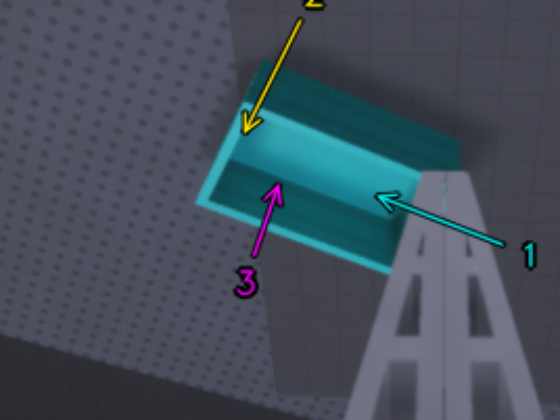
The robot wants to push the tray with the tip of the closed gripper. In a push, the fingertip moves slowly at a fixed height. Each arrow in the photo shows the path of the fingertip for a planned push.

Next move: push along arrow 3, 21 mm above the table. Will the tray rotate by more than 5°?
Yes.
